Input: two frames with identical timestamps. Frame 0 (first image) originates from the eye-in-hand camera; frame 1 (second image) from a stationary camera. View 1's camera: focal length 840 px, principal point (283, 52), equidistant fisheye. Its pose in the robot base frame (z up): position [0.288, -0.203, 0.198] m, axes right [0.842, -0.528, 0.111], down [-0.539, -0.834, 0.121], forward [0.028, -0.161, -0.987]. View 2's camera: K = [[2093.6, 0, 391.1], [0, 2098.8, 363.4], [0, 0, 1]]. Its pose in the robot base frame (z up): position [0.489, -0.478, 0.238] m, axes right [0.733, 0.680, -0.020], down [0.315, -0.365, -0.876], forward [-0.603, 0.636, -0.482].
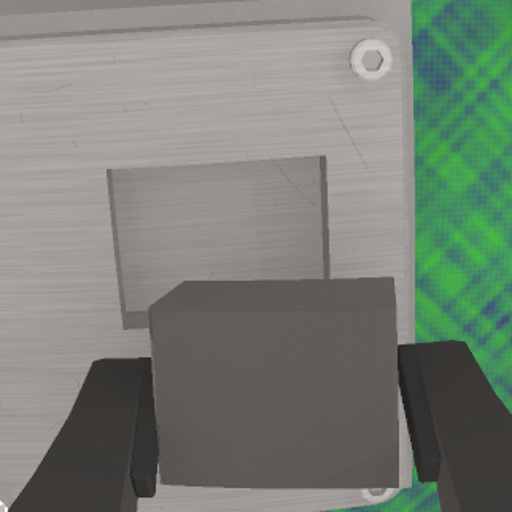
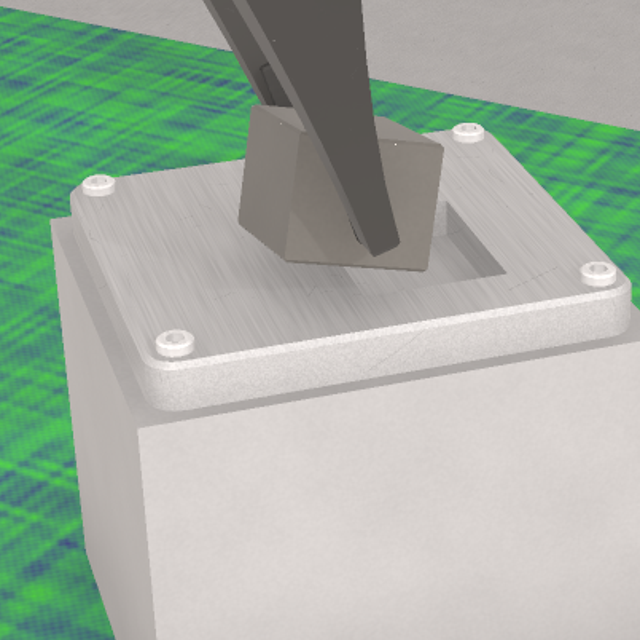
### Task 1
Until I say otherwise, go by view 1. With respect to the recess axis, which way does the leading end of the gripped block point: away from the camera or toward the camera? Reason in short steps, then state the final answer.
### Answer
Leading end at (291, 359)
20 mm back along its center line: (274, 401)
If it were straight, that would be at (310, 432)
The difference has a component of 33.5 px toward the camera
At about 6.72 px/mm, that's 33.5 / 6.72 = 5.0 mm
Its tail end leans asin(5.0 / 20) = 14° that way, so its leading end points away from the camera
Answer: away
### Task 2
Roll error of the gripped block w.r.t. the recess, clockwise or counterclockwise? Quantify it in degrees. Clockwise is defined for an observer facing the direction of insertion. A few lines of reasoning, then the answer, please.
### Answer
Across its leading end, its midline runs from (192, 358) to (392, 356)
Matched to the recess, that would run from (192, 359) to (392, 356)
So it's rolled about 0°
Answer: 0°
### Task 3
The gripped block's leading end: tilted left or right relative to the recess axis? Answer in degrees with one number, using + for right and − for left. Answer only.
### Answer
10
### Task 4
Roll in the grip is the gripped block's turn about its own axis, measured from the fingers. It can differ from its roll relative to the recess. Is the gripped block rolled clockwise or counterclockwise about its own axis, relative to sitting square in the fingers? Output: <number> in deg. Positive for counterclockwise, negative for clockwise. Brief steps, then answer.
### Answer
Across its leading end, its midline runs from (192, 358) to (392, 356)
Square in the fingers, that would run from (193, 359) to (392, 355)
So it's rolled about 1° clockwise
Answer: -1
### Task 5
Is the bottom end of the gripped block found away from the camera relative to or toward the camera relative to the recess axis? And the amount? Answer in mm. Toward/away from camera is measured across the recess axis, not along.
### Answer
away, 17.1 mm
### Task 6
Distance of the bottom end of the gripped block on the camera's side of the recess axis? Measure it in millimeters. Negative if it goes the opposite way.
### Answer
-17.1
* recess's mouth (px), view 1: (222, 246)
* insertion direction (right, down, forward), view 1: [-0.11, -0.12, 0.99]
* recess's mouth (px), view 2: (407, 246)
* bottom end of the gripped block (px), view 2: (329, 248)
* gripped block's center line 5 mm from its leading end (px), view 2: (333, 218)
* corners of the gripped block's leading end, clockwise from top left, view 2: (241, 226), (368, 235), (422, 272), (286, 262)
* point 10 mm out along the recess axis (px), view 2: (406, 192)
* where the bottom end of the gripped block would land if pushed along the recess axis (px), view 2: (330, 282)
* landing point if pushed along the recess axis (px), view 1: (286, 340)
